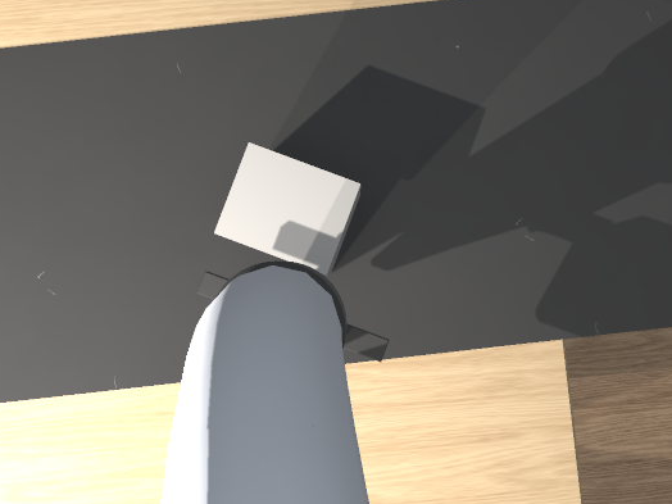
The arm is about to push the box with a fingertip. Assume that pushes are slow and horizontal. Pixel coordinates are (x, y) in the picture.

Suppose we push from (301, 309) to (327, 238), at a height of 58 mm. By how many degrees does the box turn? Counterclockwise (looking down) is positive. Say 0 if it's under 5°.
19
